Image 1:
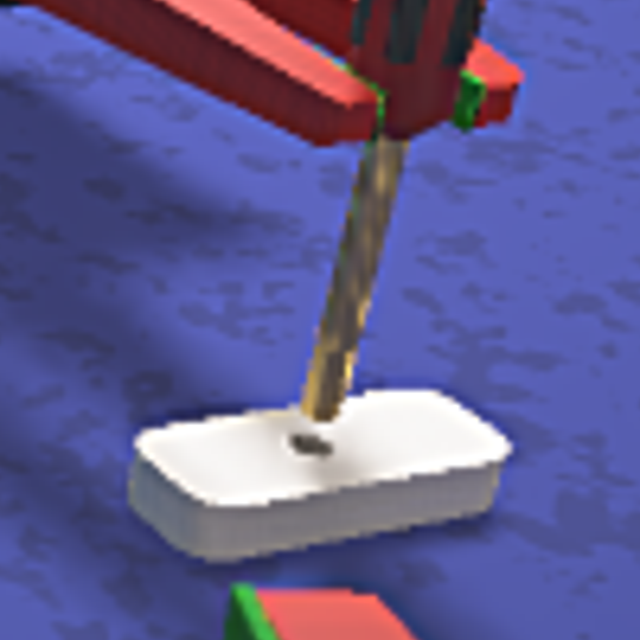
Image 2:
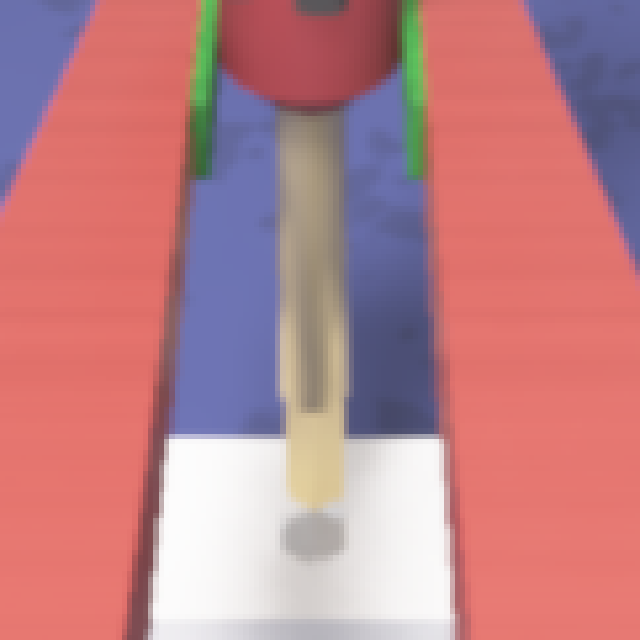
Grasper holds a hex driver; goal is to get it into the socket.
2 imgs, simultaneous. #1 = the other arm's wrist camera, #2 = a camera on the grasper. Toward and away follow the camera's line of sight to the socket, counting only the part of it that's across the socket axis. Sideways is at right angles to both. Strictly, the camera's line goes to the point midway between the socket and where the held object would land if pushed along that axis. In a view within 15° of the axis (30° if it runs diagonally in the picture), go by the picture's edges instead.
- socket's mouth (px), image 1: [310, 444]
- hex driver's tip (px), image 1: [319, 414]
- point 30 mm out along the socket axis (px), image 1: [366, 217]
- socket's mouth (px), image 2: [315, 531]
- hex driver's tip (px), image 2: [315, 489]
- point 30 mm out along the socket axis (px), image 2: [313, 220]
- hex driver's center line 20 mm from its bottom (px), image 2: [313, 283]
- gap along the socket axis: 4 mm
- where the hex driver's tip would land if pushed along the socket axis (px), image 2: [315, 529]
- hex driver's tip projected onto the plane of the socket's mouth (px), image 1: [312, 445]
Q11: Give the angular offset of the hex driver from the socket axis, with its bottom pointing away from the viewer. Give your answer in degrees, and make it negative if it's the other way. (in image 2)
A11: 0
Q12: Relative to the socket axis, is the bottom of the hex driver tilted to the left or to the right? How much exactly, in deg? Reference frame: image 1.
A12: 0°
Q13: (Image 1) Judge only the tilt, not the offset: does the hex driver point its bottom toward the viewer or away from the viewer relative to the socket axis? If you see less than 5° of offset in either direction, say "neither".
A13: neither
